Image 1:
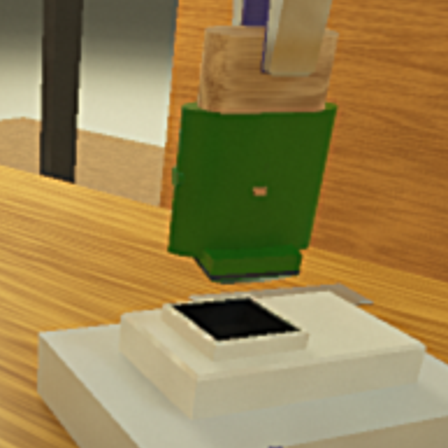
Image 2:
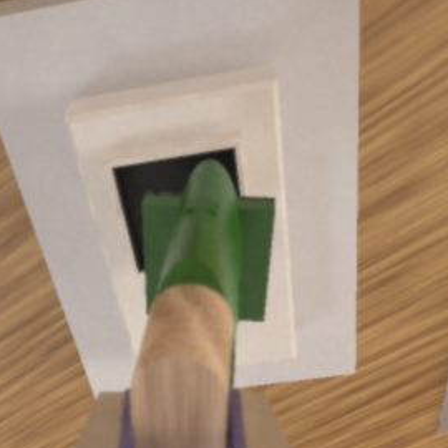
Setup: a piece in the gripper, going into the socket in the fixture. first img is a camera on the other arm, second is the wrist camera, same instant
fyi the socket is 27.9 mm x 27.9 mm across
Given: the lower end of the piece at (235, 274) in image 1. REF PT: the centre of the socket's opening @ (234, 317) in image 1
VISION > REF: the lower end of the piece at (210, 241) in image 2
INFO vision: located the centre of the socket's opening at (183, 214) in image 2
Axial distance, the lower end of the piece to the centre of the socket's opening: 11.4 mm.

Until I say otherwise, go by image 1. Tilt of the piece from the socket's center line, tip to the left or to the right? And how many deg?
0 degrees
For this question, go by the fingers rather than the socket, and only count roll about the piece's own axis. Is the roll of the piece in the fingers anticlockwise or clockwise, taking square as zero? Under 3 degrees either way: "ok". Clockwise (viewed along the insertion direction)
ok
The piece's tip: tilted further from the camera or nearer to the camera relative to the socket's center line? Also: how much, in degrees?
Further, 6 degrees
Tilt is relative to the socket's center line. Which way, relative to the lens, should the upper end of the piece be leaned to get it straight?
Away from the lens
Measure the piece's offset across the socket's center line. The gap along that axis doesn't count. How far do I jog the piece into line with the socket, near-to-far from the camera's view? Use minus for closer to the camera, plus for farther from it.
-6 mm
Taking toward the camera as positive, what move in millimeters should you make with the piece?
6 mm
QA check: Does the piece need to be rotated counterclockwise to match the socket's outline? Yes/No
Yes
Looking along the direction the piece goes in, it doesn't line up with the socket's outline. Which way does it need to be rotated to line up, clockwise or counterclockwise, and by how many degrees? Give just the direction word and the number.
counterclockwise 10
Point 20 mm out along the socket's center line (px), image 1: (243, 254)
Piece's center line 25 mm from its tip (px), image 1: (247, 194)
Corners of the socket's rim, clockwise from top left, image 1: (172, 305), (248, 297), (298, 330), (218, 340)
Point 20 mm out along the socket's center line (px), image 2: (182, 255)
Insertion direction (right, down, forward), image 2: [0.01, -0.65, 0.76]
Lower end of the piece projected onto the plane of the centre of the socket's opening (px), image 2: (208, 219)
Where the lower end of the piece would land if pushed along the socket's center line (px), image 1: (230, 309)
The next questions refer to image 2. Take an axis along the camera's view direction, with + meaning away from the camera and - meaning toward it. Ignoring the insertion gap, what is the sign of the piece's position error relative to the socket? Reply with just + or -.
+
